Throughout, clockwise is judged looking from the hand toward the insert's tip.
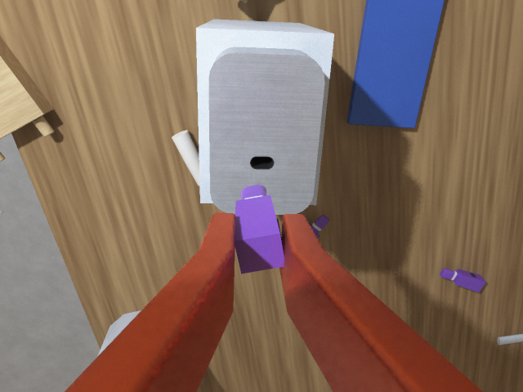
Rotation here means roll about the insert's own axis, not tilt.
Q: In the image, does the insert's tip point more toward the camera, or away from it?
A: Away
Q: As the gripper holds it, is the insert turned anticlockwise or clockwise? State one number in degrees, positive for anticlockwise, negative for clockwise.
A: 12
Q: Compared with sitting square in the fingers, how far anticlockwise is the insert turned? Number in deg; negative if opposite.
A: 12
